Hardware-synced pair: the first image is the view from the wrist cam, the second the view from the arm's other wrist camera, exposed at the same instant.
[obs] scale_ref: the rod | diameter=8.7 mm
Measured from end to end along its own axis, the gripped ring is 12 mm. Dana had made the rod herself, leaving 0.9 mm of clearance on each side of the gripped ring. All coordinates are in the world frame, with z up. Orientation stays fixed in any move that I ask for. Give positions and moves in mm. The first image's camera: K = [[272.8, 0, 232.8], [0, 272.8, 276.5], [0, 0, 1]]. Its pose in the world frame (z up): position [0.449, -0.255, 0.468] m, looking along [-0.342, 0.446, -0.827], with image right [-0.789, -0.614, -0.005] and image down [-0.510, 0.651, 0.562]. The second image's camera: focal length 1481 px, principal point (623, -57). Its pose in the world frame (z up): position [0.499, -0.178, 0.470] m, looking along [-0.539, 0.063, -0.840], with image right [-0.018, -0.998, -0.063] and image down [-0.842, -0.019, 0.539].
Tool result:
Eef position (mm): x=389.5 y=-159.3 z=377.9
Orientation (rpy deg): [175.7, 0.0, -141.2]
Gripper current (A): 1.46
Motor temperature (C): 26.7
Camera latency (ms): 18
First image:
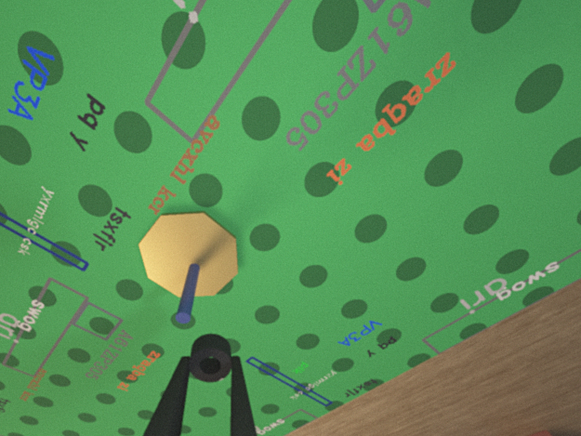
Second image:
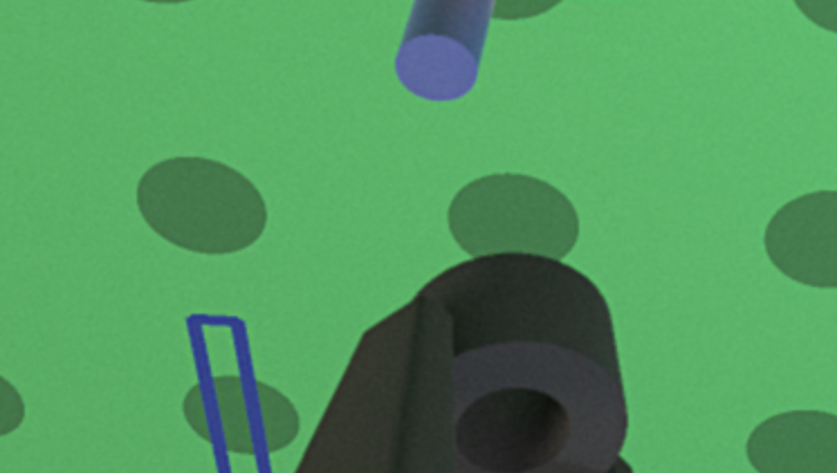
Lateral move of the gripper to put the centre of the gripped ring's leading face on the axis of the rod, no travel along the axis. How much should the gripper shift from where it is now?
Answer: x=15.8 y=9.1 z=0.0
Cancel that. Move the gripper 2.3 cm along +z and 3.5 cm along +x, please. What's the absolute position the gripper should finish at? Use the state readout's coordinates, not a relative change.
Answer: x=424.5 y=-159.3 z=400.9
